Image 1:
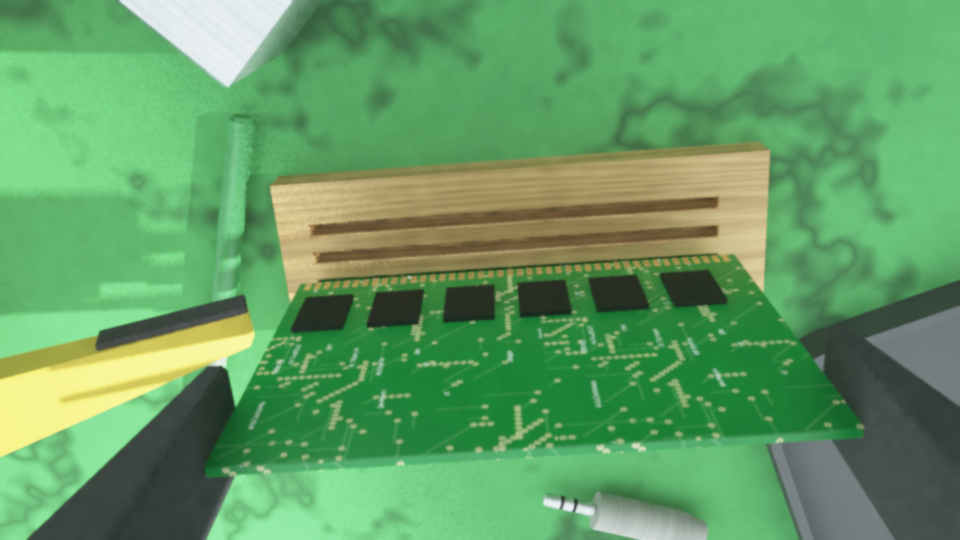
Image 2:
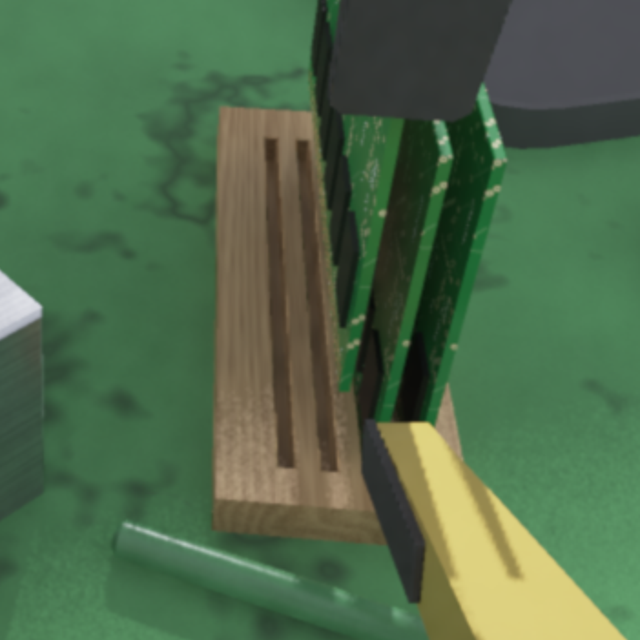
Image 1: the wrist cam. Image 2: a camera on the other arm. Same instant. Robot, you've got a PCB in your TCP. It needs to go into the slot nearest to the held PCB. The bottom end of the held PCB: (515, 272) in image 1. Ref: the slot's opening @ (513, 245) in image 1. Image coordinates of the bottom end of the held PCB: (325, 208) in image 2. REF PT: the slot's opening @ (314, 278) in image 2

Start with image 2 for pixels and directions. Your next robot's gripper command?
It's lined up and straight, so guide it straight in.
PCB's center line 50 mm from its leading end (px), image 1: (525, 392)
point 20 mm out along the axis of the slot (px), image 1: (515, 278)
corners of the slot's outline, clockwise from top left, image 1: (319, 252), (711, 226), (711, 237), (320, 263)
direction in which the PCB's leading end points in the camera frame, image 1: [0.01, -0.37, 0.93]
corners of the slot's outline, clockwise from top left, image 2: (296, 141), (309, 142), (337, 464), (320, 463)
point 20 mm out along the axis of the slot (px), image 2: (328, 193)
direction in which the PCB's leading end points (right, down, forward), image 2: [0.00, 0.80, 0.61]
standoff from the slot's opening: 17 mm
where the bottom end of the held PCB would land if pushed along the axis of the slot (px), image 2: (313, 278)
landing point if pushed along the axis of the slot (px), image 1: (513, 244)
